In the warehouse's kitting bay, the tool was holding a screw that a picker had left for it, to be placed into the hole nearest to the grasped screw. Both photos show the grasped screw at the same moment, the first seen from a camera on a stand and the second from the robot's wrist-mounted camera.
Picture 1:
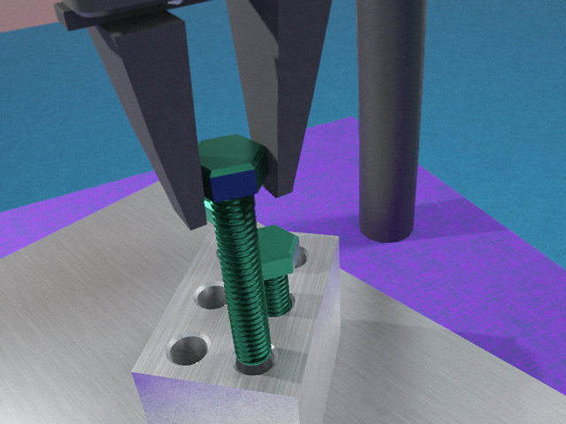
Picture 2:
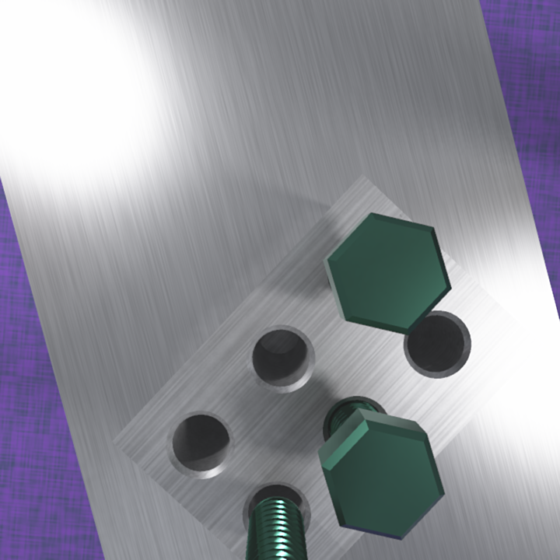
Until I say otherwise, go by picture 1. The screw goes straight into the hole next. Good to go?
Yes. It's lined up and straight, so push it straight in.
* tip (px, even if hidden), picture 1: (253, 352)
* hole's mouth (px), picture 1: (254, 357)
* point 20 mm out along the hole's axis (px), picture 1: (251, 331)
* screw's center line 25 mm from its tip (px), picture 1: (248, 318)
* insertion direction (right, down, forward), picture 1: [0.07, 0.82, 0.57]
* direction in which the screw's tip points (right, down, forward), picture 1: [0.07, 0.82, 0.57]
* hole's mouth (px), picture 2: (276, 515)
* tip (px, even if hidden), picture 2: (276, 522)
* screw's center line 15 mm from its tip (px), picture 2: (276, 544)
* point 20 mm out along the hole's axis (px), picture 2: (277, 544)
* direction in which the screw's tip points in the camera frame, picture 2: [-0.01, -0.02, 1.00]
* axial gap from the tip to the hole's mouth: 5 mm
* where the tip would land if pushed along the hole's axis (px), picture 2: (276, 515)
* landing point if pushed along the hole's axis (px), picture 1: (254, 357)
